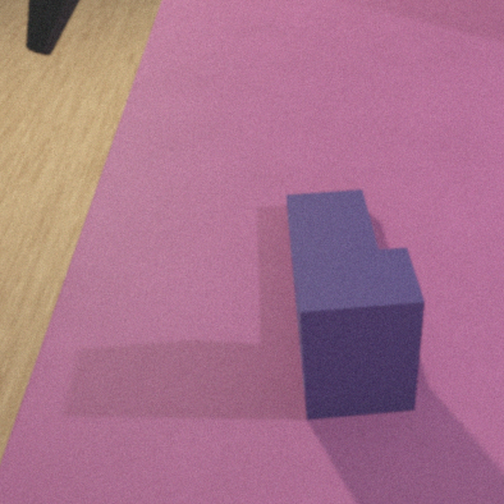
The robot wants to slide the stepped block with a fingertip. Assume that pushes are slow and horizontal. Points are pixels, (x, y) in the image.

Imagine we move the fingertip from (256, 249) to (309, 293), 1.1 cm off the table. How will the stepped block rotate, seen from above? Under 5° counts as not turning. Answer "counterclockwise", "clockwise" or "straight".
clockwise
